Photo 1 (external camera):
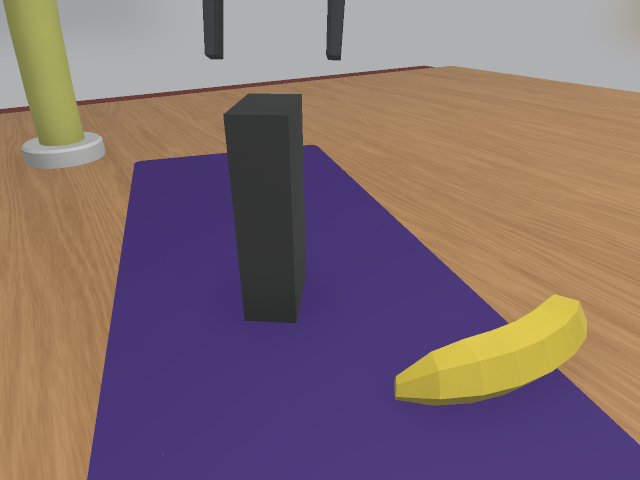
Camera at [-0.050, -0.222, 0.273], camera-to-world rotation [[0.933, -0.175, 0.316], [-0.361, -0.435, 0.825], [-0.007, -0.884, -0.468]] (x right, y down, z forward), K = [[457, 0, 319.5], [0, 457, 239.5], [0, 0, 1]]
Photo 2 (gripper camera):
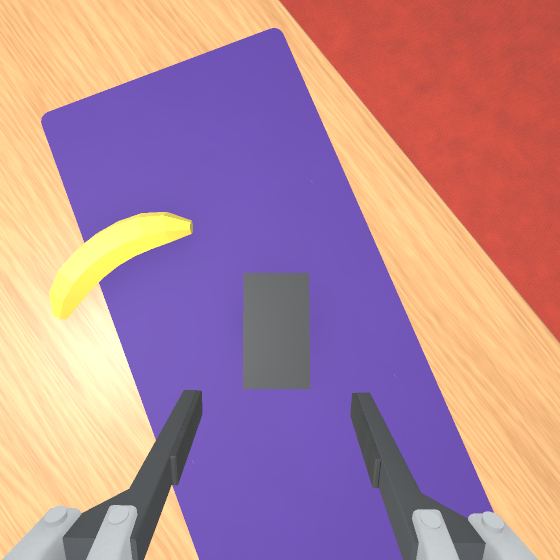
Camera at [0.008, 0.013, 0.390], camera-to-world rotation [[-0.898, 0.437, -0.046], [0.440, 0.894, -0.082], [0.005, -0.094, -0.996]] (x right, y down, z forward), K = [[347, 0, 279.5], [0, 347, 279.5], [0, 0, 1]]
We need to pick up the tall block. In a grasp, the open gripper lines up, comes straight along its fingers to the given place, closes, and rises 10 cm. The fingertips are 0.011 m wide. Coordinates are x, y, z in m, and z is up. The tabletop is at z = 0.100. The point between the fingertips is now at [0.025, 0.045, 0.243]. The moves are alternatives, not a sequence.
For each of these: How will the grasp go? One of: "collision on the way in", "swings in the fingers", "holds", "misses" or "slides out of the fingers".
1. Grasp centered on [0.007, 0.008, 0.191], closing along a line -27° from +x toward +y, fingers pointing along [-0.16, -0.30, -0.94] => holds
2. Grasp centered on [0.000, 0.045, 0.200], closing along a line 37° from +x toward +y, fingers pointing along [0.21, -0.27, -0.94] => slides out of the fingers
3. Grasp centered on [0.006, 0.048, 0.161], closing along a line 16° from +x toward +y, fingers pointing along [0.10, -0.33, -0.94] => slides out of the fingers
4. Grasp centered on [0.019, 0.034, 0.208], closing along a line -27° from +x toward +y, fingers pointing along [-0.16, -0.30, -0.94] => holds
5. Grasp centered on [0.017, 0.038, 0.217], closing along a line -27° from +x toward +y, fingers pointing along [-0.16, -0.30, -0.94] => holds
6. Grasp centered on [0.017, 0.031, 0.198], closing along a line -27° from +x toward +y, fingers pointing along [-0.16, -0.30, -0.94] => holds
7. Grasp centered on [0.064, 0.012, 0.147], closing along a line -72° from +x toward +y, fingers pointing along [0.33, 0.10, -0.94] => collision on the way in
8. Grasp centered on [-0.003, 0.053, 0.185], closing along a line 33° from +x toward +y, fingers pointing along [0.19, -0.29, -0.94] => misses
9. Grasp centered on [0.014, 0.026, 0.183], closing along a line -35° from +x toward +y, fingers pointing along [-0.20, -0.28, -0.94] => holds
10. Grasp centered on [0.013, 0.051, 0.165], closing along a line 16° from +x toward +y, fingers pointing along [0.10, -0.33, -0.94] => slides out of the fingers
